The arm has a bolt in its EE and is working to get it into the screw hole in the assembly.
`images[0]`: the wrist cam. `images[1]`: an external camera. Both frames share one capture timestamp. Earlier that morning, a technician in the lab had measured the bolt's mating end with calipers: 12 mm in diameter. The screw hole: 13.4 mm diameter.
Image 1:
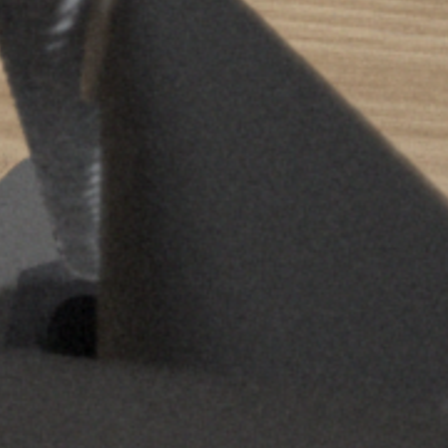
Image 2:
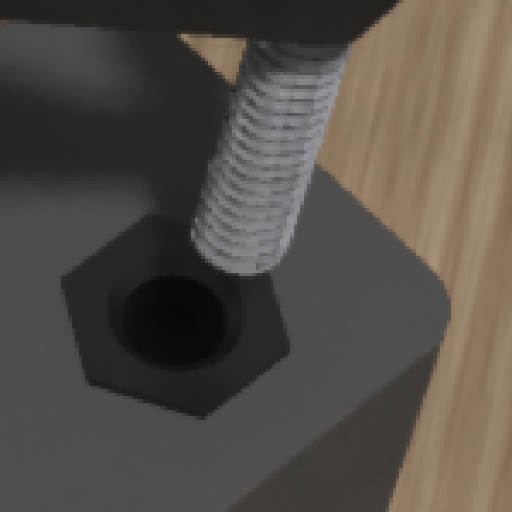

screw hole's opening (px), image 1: [87, 329]
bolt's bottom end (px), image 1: [97, 246]
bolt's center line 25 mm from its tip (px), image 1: [75, 154]
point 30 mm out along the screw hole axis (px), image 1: [95, 252]
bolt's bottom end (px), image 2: [238, 240]
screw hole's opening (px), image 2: [176, 312]
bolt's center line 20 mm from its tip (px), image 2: [273, 128]
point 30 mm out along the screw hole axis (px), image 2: [203, 180]
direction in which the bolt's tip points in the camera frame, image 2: [-0.11, 0.59, 0.80]
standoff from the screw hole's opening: 19.6 mm
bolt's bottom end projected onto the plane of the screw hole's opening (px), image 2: [219, 324]
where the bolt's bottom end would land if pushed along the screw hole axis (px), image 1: [91, 296]
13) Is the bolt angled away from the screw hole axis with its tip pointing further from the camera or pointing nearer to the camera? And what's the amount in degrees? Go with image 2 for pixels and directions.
9° nearer
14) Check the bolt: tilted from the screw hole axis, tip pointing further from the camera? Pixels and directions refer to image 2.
no
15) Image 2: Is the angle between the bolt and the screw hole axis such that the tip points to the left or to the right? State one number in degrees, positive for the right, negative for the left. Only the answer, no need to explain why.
-3
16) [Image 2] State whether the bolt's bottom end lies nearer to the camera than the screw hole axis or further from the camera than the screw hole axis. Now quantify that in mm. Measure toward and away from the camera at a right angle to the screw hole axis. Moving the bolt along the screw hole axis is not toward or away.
0.5 mm nearer
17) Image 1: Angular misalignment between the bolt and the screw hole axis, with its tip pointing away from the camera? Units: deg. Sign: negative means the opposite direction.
-3
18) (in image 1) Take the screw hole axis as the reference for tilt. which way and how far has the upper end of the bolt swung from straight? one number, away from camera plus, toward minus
+3°
